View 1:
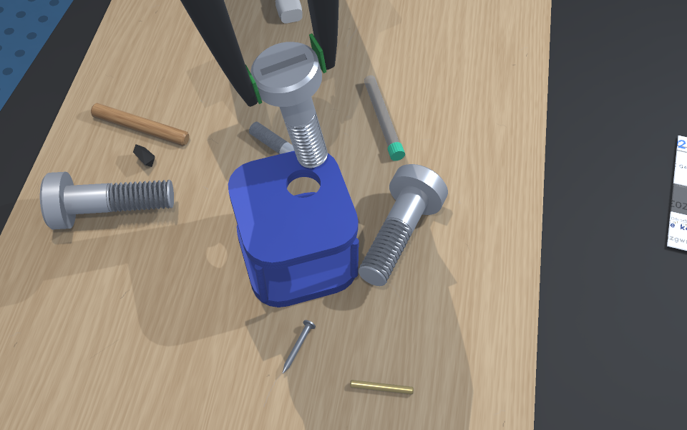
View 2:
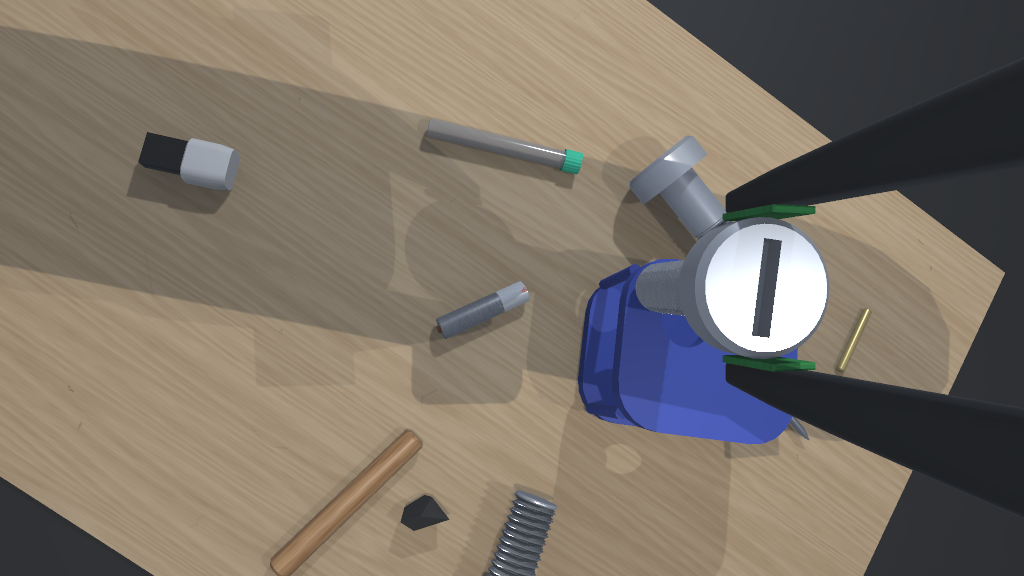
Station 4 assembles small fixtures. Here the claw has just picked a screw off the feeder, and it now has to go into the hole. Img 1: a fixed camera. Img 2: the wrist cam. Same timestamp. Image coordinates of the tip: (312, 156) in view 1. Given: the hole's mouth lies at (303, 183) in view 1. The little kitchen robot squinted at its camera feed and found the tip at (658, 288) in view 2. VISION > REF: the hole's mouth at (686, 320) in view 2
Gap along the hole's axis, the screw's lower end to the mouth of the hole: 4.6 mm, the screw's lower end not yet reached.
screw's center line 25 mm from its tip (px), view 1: (304, 130)
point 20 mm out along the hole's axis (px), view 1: (301, 163)
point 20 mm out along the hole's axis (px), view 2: (711, 315)
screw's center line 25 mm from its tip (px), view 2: (682, 288)
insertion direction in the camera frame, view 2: [-0.18, 0.15, 0.97]
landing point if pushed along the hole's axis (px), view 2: (653, 289)
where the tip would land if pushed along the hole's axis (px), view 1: (312, 160)

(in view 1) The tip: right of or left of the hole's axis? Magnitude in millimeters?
6.9 mm right

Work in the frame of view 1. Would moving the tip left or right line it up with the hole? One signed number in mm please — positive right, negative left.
-6.9

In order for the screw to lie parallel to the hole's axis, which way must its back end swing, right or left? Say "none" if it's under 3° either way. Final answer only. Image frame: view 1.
right

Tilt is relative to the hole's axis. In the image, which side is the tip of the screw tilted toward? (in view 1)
Right

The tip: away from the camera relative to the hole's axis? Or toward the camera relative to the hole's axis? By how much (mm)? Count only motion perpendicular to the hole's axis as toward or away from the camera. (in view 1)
17.3 mm away

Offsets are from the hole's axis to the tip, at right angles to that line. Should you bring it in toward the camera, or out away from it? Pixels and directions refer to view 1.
In toward the camera

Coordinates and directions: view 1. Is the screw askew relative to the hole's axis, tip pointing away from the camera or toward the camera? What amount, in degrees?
1° toward

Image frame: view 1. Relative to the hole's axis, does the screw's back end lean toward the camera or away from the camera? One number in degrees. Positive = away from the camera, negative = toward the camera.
1
